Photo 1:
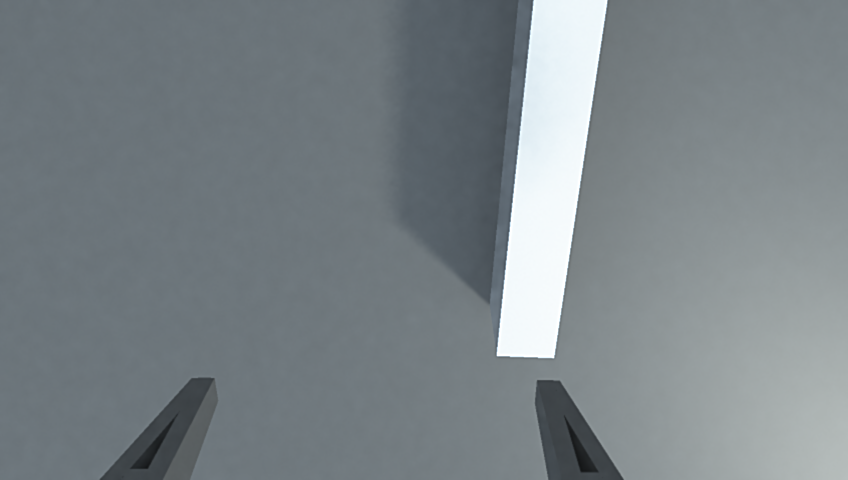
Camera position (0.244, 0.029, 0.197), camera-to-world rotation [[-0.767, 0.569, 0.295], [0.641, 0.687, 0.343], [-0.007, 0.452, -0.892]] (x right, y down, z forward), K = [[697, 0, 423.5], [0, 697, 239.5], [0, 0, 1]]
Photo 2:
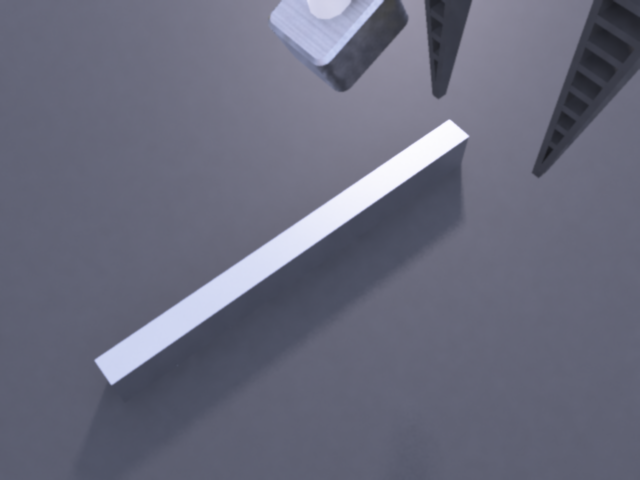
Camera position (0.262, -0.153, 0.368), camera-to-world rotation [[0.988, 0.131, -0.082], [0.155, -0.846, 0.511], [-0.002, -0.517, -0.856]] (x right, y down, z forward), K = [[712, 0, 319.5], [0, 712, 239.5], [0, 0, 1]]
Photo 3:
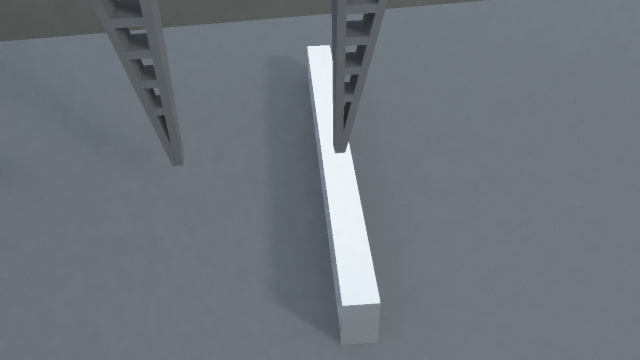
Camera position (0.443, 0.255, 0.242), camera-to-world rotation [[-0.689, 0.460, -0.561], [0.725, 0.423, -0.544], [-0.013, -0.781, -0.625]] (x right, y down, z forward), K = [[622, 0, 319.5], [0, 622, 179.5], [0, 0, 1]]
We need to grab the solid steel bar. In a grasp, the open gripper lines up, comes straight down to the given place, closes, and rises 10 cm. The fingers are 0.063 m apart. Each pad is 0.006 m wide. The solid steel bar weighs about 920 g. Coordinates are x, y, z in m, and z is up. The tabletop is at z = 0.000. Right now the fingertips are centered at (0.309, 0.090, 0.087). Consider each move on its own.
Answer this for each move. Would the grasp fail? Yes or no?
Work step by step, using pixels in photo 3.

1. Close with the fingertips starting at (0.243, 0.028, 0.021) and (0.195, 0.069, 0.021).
Open fingertips: (279, 153) and (383, 147)
Their height above the table: 0.021 m
Way in: clear.
The fingers overlap it by 0.007 m from their tips.
Width at the pads: 0.016 m
Once gripped, the pads press on it head-on.
Weight: about 920 g
Center of mass: (334, 159), 0.000 m horizontally from the middle of where it's gripped
The pads can hold that.
Answer: No

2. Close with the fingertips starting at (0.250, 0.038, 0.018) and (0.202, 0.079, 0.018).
Open fingertips: (283, 170) and (389, 162)
Their height above the table: 0.018 m
Way in: clear.
The fingers overlap it by 0.010 m from their tips.
Width at the pads: 0.016 m
Once gripped, the pads press on it head-on.
Weight: about 920 g
Center of mass: (334, 159), 0.012 m horizontally from the middle of where it's gripped
The pads can hold that.
Answer: No
